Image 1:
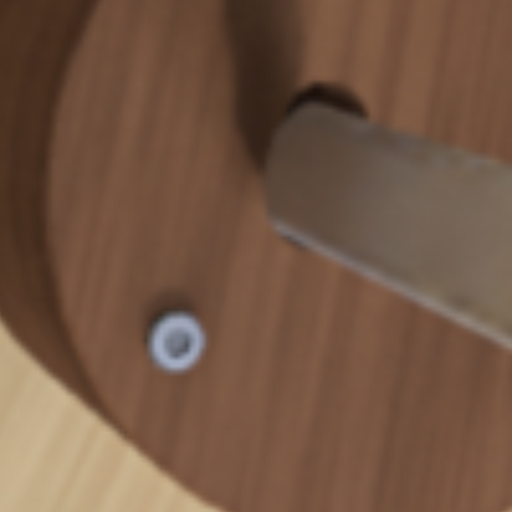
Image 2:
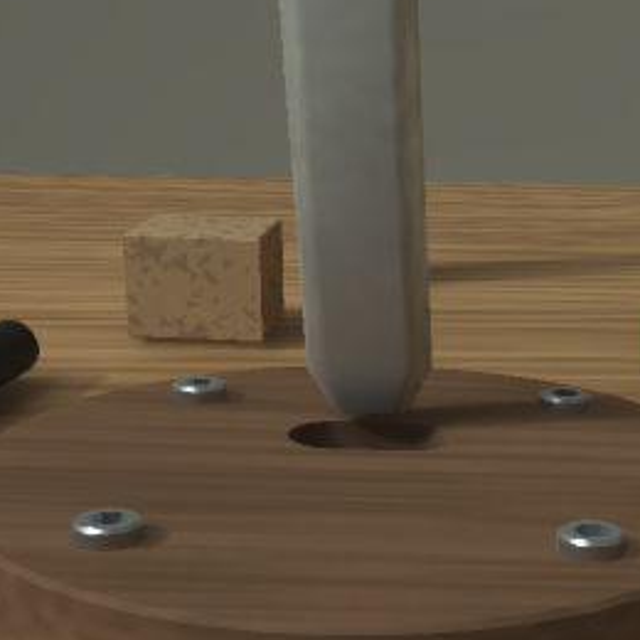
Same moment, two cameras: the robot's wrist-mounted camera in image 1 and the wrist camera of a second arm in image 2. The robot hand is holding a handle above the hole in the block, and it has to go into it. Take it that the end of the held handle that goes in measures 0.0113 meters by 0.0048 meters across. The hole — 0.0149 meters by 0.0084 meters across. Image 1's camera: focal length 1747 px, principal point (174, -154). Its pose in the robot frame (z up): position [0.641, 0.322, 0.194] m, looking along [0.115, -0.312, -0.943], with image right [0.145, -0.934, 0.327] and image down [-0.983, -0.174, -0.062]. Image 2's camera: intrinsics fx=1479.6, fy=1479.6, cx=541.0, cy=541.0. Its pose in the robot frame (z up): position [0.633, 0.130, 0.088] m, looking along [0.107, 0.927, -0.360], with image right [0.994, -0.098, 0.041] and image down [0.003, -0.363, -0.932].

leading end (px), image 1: (282, 160)
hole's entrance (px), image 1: (319, 164)
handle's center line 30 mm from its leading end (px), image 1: (454, 230)
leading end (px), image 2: (372, 408)
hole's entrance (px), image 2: (372, 435)
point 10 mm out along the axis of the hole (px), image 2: (372, 324)
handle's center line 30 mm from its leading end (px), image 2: (352, 64)
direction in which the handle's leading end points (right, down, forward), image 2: [0.01, 0.92, 0.40]
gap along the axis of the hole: 0.0013 m
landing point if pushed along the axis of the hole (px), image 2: (372, 421)
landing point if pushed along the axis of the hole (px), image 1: (276, 158)
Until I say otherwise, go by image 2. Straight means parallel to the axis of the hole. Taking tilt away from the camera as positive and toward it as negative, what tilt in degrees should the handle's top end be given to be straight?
+2.2°
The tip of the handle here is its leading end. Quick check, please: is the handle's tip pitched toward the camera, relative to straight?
No
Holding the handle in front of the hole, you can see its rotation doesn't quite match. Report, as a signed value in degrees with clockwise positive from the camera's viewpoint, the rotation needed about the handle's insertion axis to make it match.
-3.9 degrees
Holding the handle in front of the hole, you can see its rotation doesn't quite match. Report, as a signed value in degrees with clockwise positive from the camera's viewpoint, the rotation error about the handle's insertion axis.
+3.9 degrees
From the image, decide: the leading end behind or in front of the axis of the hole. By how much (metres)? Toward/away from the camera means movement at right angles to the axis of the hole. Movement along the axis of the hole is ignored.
behind, 0.0042 m
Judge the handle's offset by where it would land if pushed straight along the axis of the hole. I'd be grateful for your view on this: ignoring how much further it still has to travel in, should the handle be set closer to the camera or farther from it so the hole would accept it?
closer
